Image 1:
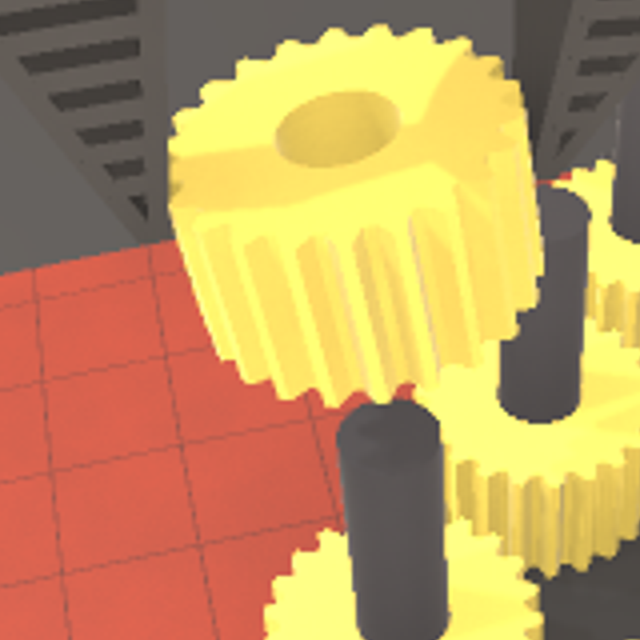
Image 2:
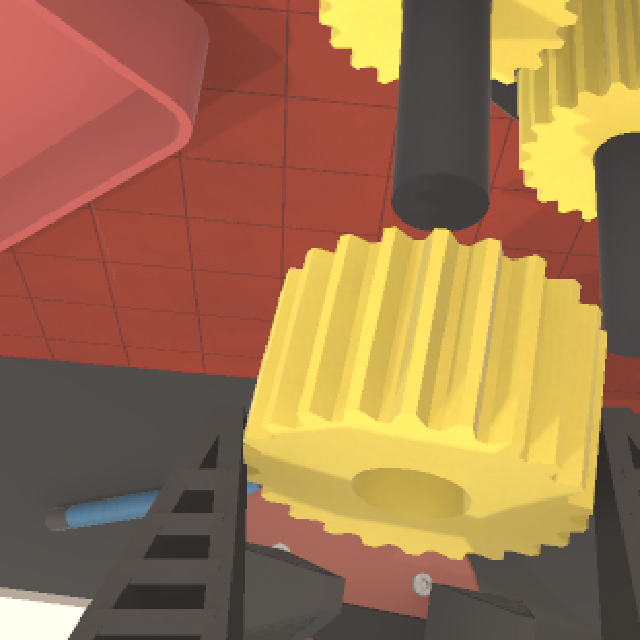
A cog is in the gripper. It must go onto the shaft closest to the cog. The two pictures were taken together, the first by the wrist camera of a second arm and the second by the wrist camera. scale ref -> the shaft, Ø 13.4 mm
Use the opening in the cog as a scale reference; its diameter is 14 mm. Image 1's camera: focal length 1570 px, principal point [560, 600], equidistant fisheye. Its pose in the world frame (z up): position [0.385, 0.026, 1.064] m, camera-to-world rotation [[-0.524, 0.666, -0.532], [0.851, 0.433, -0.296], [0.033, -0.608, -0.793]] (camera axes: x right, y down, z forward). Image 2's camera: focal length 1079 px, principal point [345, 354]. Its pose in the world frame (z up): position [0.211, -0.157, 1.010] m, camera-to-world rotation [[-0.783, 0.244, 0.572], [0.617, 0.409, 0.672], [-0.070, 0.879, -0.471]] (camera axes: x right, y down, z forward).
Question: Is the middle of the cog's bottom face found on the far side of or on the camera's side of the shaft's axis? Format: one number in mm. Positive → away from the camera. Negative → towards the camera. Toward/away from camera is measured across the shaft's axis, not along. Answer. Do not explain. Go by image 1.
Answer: +4

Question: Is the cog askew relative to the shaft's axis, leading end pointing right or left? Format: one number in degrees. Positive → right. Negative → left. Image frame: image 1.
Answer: +7

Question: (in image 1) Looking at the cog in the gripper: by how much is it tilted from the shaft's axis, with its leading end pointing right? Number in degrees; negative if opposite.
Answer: +7

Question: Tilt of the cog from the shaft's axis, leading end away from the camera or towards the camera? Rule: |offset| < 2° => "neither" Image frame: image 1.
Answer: neither
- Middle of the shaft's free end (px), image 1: [389, 435]
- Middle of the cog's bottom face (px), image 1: [373, 281]
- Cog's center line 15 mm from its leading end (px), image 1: [350, 182]
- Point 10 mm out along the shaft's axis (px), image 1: [385, 378]
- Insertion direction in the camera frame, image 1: [-0.03, 0.61, 0.79]
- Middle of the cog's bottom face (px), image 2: [440, 326]
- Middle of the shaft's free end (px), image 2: [440, 203]
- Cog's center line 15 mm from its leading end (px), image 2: [421, 434]
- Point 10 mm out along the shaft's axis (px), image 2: [437, 265]
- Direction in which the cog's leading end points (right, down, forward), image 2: [0.19, -0.86, 0.48]
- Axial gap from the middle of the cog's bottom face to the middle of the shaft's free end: 22 mm
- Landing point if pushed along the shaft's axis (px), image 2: [444, 184]
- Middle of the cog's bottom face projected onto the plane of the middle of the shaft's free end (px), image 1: [382, 411]
